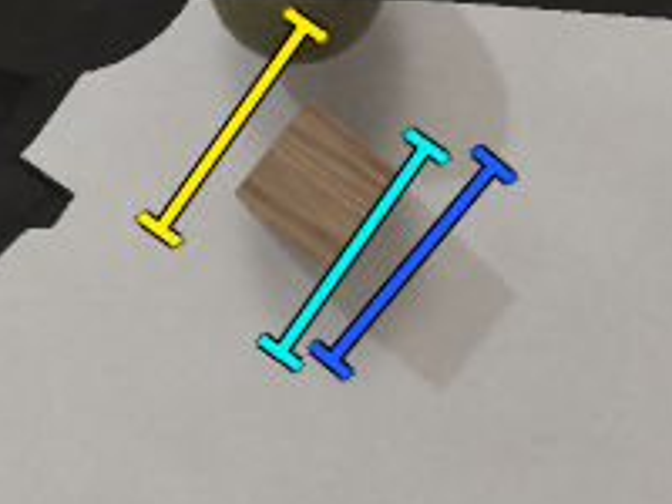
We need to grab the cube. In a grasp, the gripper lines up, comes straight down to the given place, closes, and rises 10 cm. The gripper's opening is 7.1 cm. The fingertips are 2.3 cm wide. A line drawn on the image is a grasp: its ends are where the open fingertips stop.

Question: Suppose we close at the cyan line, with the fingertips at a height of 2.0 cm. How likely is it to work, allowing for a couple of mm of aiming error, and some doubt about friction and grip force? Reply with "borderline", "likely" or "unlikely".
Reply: likely
